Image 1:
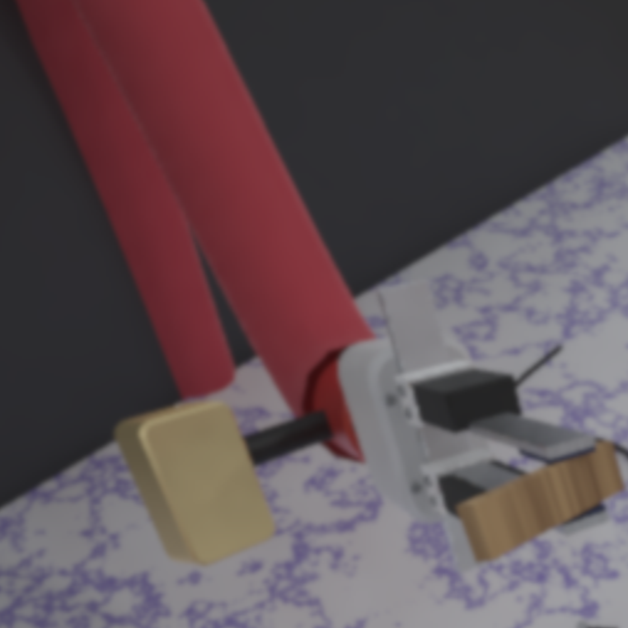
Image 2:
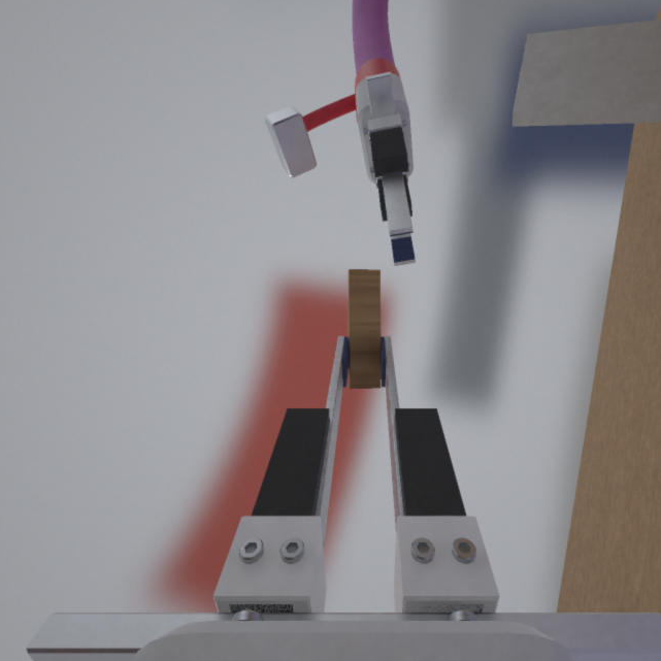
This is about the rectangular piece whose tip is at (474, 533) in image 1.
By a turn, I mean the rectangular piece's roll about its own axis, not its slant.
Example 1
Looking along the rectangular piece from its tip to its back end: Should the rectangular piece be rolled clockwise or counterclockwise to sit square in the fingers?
clockwise
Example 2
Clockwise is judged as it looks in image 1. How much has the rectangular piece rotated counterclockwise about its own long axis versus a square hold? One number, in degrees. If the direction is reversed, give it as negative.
7.6
